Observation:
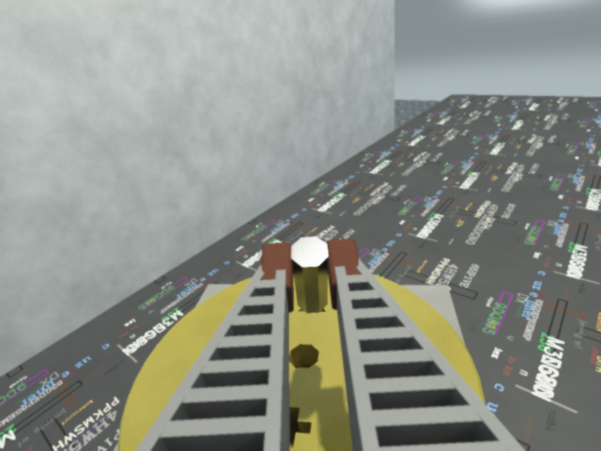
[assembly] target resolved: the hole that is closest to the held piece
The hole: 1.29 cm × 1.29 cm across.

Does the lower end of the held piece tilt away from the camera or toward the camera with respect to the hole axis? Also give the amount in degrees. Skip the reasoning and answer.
20° away
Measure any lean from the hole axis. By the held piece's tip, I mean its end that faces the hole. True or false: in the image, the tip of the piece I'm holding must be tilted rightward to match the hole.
True
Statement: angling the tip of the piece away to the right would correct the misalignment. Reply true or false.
true
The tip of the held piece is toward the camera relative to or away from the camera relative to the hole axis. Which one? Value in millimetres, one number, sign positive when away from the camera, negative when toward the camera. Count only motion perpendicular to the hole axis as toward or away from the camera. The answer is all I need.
-6
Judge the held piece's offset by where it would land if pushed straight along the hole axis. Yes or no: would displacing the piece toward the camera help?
No
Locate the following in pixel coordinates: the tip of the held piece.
[312, 299]
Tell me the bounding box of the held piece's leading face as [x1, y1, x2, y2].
[297, 286, 327, 313]
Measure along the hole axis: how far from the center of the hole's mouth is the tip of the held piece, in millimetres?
36 mm
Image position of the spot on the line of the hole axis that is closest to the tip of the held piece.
[292, 292]
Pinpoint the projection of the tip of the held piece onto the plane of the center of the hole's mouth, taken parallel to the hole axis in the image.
[321, 363]
